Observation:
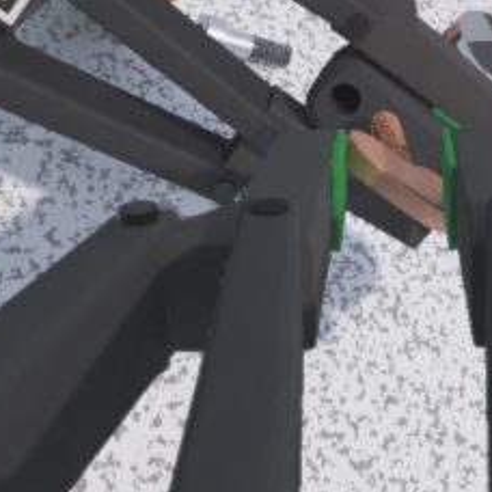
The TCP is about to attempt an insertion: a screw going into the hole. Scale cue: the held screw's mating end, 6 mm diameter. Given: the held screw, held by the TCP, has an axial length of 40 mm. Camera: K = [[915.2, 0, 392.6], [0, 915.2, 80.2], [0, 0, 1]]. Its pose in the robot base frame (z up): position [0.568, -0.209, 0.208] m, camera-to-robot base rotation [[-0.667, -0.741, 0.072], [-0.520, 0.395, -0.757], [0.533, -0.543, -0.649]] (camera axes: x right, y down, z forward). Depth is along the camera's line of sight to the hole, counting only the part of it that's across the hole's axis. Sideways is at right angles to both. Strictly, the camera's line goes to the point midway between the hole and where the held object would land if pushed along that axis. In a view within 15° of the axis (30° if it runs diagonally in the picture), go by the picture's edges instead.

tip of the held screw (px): (384, 125)
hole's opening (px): (344, 99)
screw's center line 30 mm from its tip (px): (397, 176)
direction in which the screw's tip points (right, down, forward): [-0.08, -0.23, 0.97]
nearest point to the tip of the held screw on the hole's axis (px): (341, 105)
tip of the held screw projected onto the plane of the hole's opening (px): (386, 118)
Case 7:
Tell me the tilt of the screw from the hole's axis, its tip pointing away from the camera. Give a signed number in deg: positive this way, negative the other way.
+3
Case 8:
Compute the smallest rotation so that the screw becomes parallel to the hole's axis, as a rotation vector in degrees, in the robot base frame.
[-6, 2, -6]
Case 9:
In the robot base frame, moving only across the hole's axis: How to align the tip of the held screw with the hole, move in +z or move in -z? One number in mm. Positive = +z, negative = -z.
-2
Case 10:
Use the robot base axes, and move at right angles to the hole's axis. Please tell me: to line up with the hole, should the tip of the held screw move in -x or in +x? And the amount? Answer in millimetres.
+x, 8 mm
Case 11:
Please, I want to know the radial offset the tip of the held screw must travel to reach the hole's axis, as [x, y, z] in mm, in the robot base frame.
[8.4, 3.1, -2.2]
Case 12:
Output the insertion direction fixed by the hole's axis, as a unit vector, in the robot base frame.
[0.19, -0.86, -0.47]
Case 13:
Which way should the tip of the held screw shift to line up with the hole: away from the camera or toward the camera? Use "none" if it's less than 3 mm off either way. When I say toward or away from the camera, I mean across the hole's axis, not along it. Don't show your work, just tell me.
none
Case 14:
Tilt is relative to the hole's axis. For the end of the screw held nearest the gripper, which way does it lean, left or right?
right
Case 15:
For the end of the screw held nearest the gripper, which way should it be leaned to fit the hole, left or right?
left
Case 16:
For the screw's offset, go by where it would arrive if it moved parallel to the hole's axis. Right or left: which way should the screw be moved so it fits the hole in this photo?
left
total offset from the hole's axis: 9 mm
